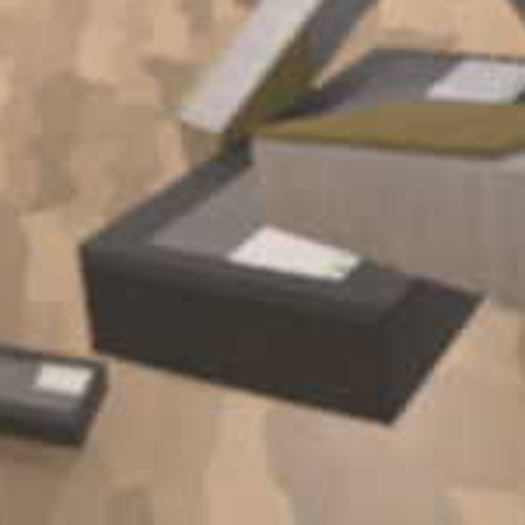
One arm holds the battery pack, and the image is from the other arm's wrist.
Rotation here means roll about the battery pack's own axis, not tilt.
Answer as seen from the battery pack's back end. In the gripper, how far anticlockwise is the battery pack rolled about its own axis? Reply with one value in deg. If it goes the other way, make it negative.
-12
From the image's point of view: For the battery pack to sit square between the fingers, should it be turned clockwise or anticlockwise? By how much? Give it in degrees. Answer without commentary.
Clockwise, 12°
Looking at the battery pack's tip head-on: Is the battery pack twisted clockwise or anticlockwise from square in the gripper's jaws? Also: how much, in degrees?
Anticlockwise, 12°
